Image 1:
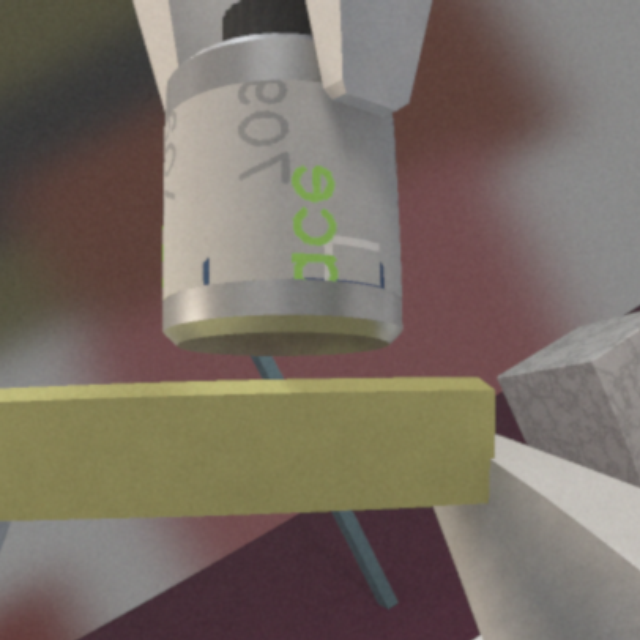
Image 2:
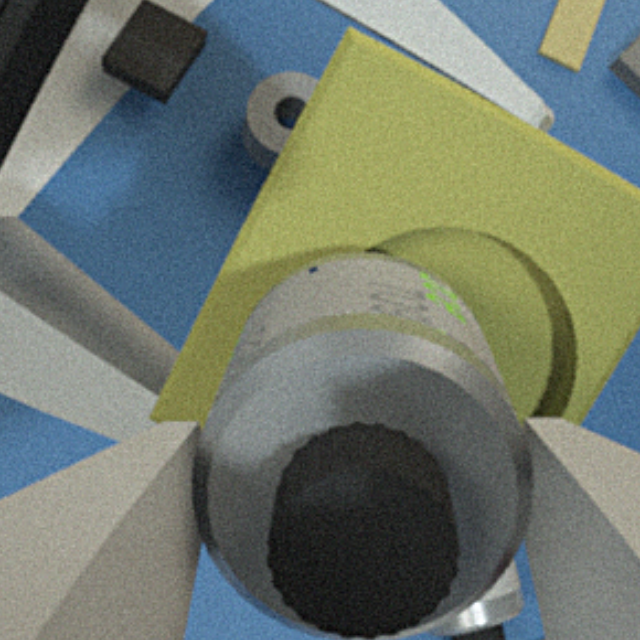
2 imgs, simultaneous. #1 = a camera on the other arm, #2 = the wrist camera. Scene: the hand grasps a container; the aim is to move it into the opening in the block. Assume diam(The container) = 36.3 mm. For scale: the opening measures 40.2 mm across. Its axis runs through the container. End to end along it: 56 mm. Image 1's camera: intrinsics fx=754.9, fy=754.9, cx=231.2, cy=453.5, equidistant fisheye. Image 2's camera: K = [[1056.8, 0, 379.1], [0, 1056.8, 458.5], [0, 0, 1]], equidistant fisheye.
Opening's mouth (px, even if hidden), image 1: [239, 384]
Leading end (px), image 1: [283, 345]
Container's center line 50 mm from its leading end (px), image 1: [277, 51]
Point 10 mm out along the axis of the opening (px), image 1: [237, 324]
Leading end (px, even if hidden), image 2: [361, 374]
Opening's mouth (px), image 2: [443, 361]
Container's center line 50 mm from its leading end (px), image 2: [363, 528]
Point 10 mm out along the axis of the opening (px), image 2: [446, 380]
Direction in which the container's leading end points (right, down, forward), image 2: [-0.02, -0.38, 0.93]
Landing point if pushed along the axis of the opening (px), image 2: [362, 364]
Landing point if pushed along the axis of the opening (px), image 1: [284, 382]

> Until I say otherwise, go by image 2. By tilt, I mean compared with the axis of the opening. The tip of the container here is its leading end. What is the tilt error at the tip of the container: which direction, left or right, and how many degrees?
Left, 2°

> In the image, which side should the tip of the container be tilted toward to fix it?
Right

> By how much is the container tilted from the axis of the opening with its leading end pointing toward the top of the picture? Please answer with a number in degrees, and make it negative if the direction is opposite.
2

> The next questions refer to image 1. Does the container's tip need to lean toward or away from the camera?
It needs to lean away from the camera.

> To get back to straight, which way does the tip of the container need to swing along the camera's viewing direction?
Away from the camera
